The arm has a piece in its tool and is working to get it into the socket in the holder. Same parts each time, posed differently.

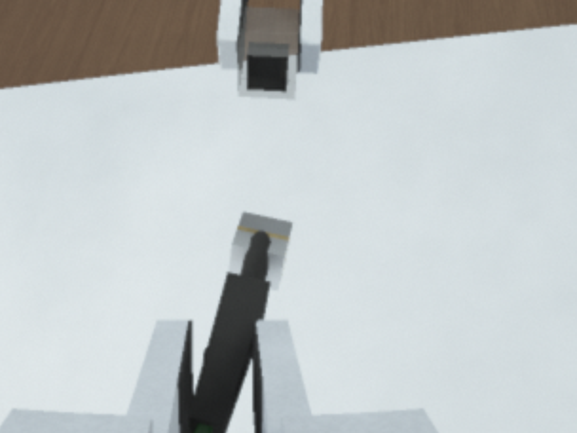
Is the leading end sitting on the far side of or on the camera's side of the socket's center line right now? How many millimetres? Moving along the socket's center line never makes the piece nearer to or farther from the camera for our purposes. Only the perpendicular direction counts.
3 mm to the far side

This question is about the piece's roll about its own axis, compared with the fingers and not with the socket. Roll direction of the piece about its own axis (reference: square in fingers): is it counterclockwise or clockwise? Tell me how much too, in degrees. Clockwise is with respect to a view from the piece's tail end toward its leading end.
4.8 degrees clockwise
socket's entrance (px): [267, 73]

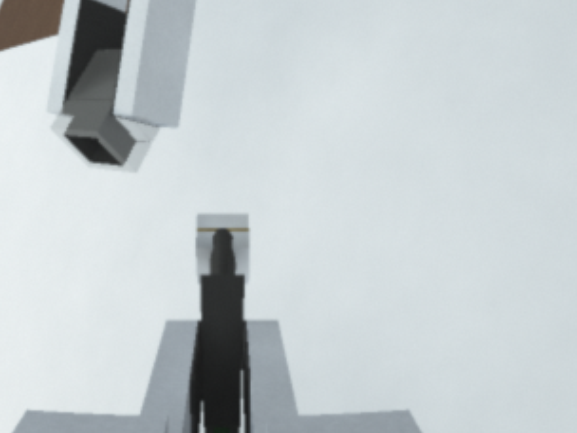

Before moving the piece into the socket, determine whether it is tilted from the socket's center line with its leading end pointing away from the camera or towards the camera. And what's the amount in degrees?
29.5 degrees away

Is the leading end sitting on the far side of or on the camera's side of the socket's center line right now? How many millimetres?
11 mm to the camera's side

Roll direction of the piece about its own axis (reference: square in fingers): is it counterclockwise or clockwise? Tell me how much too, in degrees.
0.0 degrees
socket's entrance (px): [92, 150]

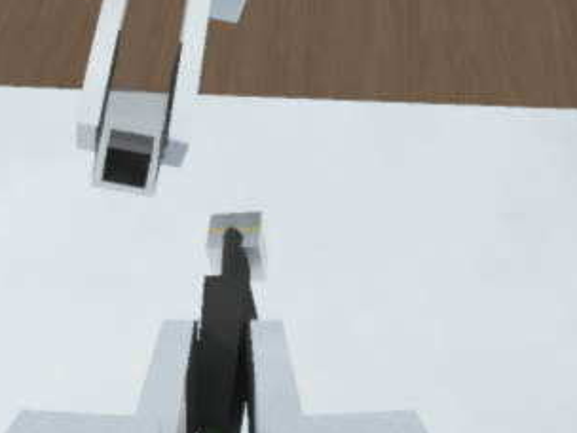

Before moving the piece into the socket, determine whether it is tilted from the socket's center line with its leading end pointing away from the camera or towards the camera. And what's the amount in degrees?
1.6 degrees towards

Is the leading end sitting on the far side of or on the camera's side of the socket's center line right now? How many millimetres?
7 mm to the camera's side

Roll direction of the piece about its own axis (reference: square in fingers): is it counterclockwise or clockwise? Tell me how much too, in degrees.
9.6 degrees counterclockwise
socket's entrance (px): [126, 168]

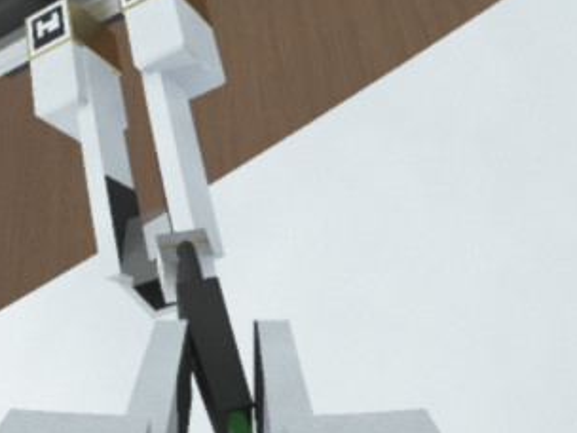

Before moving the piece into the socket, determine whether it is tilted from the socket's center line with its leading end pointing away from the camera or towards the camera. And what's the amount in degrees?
10.0 degrees away

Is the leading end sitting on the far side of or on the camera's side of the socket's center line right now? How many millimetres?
29 mm to the camera's side

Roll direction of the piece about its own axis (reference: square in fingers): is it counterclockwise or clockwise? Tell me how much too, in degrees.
1.0 degrees counterclockwise
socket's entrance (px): [161, 293]

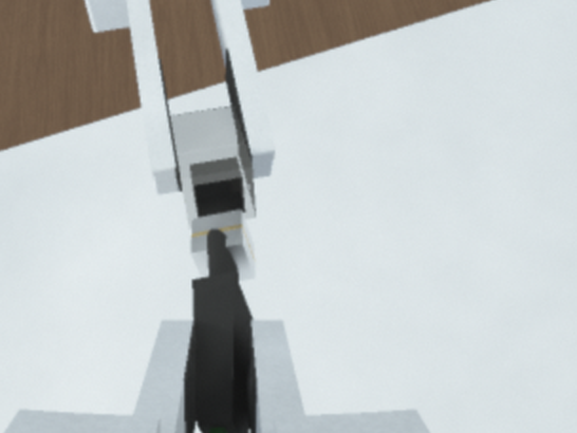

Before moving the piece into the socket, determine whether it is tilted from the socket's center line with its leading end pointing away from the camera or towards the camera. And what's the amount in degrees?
2.5 degrees away

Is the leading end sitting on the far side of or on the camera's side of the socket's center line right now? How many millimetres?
3 mm to the camera's side

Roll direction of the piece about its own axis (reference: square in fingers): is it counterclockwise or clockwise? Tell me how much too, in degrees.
14.8 degrees counterclockwise
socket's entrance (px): [220, 199]

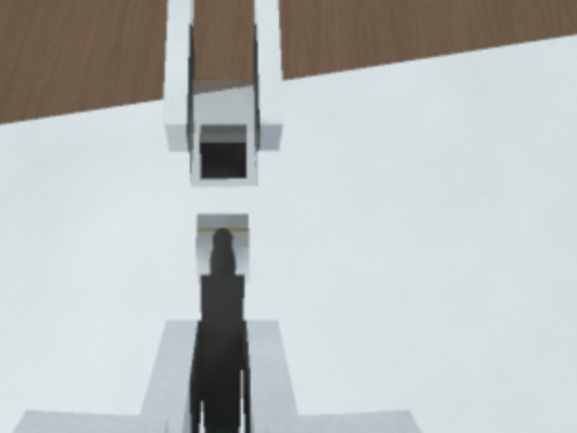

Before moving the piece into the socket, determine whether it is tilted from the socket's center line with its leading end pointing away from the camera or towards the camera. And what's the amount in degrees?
0.0 degrees

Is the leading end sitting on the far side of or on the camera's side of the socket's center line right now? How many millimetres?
0 mm

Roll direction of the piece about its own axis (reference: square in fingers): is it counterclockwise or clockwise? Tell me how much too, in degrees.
0.0 degrees
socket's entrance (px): [223, 161]

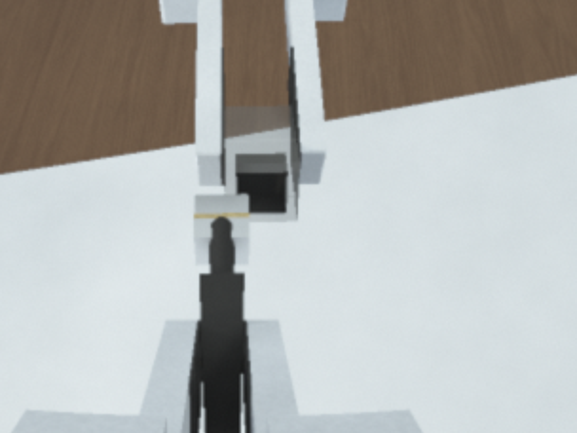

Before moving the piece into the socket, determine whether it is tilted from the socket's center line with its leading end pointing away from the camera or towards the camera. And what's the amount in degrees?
17.6 degrees towards

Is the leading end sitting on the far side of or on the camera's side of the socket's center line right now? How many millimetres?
3 mm to the camera's side

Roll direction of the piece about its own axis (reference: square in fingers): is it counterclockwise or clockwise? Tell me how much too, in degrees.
0.0 degrees
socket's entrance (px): [261, 193]

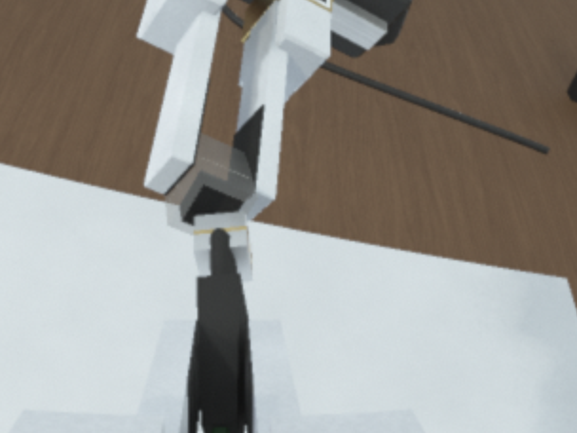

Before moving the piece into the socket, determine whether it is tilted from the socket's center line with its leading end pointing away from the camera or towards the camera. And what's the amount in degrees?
10.1 degrees towards

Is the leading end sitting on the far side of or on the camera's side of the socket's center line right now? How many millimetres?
6 mm to the camera's side

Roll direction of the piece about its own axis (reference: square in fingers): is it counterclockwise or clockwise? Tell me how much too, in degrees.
7.4 degrees counterclockwise
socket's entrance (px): [212, 211]
